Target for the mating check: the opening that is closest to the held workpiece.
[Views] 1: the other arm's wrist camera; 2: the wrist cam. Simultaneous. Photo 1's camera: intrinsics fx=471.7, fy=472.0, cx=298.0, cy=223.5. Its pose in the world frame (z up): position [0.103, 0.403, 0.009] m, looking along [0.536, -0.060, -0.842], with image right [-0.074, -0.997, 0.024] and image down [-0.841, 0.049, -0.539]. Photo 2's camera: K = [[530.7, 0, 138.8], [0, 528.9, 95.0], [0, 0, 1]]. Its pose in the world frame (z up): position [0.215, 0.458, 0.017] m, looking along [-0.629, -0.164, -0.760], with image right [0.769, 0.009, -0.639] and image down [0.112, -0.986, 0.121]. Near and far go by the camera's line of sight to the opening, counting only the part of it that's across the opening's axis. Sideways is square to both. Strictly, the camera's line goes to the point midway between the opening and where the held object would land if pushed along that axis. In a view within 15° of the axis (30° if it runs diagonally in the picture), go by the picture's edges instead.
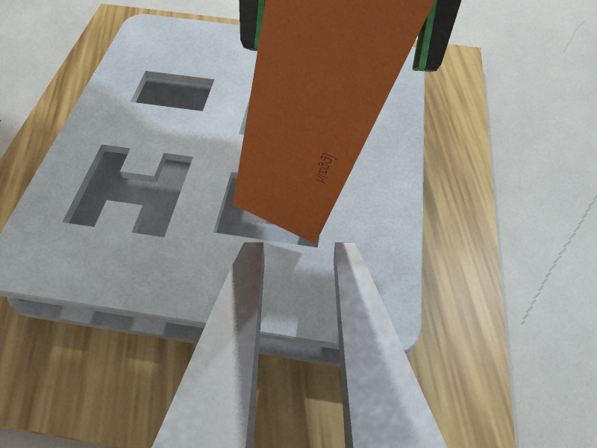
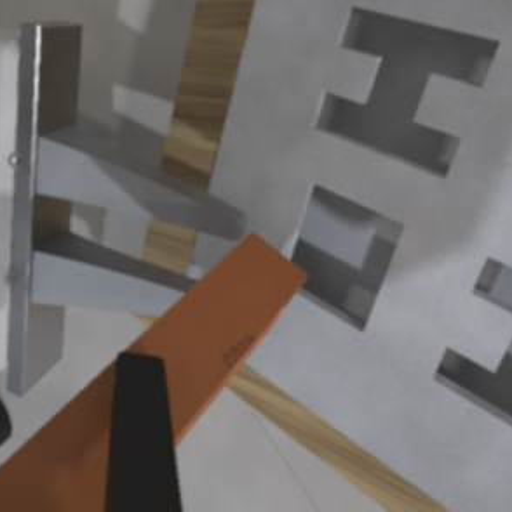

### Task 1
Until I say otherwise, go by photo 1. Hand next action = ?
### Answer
Tilt the held workpiece's back end 10.4° left, pivoting on its tip. Twist it 14.1° counterclockwise, as seen from its back end. Shift the held workpiece 3 mm left and 10 mm away from the camera. Then slide it straight in.
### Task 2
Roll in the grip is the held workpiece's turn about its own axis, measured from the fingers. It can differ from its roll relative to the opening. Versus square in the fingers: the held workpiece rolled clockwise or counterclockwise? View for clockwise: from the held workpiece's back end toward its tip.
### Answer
clockwise
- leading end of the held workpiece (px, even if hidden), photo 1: (285, 204)
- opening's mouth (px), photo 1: (272, 207)
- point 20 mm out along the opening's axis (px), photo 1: (270, 160)
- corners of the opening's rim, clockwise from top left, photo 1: (231, 171), (327, 184), (317, 247), (213, 232)
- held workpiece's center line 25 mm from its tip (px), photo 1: (308, 133)
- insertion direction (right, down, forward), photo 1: [-0.02, 0.54, 0.84]
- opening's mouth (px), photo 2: (336, 256)
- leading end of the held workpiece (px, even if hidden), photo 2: (263, 280)
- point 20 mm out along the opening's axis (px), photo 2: (300, 291)
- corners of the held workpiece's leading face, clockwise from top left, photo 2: (256, 234), (305, 272), (268, 324), (226, 287)
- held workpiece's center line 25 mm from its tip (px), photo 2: (196, 352)
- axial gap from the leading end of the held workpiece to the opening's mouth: 16 mm
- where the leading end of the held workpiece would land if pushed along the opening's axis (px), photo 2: (293, 255)
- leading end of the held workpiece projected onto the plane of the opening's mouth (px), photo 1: (285, 238)
